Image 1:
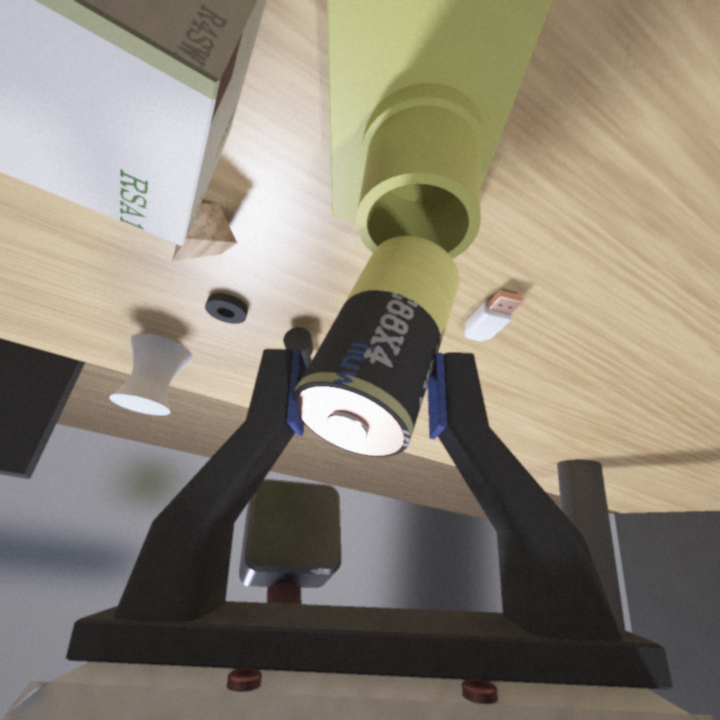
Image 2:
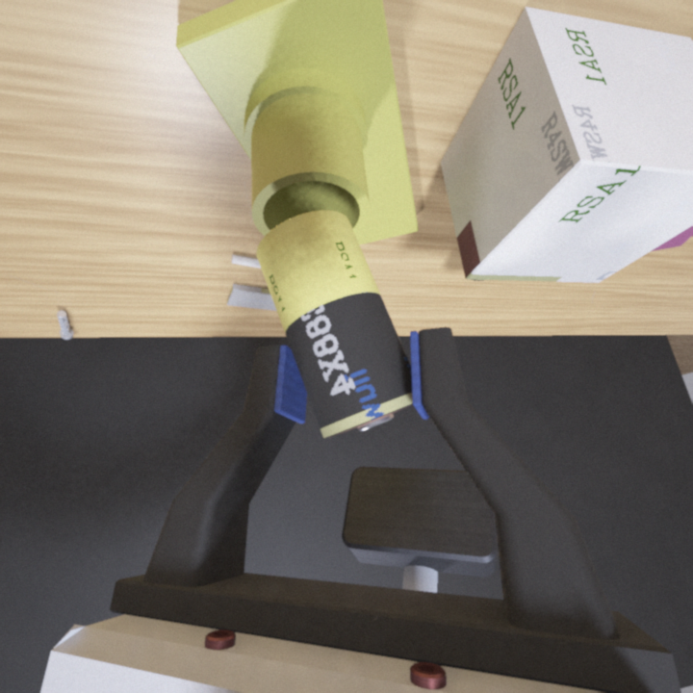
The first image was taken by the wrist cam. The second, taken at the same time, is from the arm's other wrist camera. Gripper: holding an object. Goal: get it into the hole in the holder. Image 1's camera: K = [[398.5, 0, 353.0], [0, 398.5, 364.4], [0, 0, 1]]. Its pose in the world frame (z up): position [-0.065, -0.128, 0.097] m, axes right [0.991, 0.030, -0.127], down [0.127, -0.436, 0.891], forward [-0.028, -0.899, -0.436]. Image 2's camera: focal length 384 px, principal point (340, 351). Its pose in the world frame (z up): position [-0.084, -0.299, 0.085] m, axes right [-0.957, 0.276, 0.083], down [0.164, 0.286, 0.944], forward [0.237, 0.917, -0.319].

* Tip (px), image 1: (412, 276)
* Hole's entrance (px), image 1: (416, 226)
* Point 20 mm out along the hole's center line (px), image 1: (412, 284)
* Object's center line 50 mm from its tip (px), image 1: (348, 423)
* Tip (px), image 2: (303, 240)
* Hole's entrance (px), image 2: (312, 216)
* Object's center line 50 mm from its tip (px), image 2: (374, 419)
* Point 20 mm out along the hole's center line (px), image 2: (316, 277)
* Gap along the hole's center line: 12.2 mm
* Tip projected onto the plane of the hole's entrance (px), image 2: (301, 202)
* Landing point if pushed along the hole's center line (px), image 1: (415, 243)

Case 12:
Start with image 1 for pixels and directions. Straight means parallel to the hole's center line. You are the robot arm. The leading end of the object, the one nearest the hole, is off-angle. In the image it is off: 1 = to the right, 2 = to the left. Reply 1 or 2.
1

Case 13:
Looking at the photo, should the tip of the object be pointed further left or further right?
It should be pointed further left.

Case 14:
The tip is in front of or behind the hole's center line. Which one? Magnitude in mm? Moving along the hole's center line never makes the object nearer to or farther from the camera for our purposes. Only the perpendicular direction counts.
Behind, 6.6 mm

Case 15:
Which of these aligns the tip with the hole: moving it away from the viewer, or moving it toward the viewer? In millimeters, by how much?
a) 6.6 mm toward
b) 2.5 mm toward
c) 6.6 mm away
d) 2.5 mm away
a

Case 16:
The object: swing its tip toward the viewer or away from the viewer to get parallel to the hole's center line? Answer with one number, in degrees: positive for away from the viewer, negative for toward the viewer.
-13

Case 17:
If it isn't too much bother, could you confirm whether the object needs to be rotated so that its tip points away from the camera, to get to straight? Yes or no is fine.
No
